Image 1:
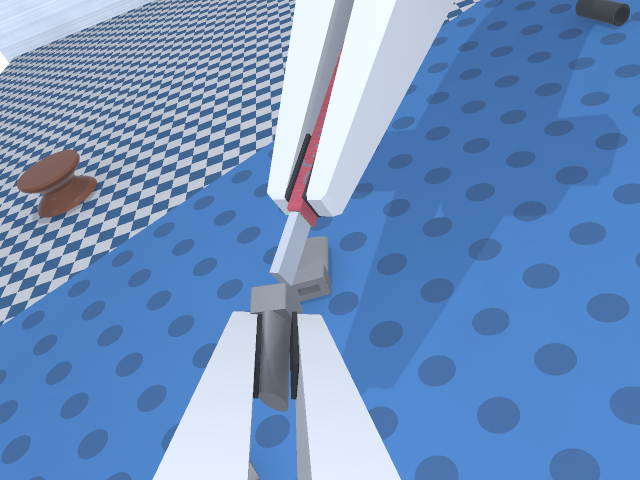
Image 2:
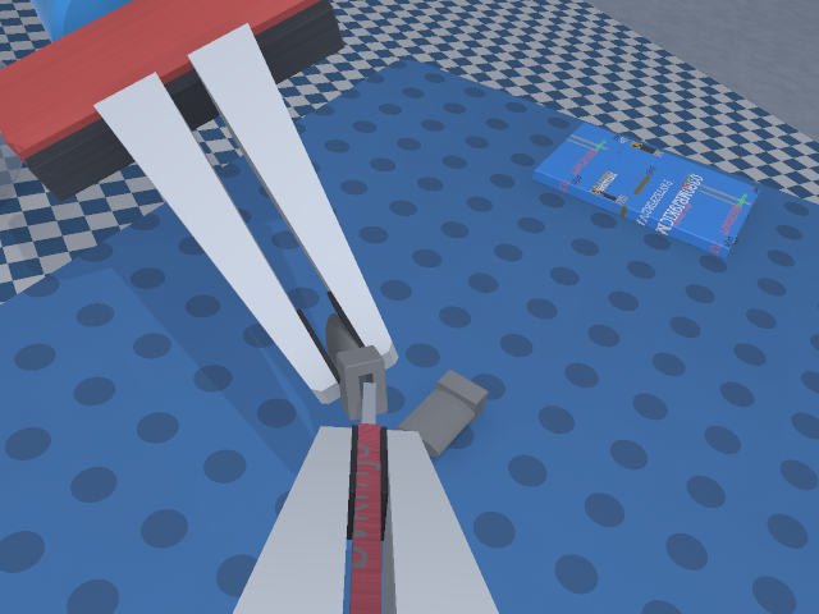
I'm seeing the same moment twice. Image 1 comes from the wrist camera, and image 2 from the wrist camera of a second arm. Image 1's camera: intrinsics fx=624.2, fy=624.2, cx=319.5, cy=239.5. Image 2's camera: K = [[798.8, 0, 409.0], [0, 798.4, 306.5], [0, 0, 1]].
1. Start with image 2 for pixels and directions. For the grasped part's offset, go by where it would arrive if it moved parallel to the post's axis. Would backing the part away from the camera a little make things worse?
Yes
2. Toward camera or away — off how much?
1 mm away from the camera.
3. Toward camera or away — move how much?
1 mm toward the camera.
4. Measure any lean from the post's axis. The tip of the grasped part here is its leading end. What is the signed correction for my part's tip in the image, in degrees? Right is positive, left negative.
-18°
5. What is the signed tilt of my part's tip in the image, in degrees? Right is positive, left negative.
18°
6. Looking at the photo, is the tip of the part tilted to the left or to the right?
To the right.
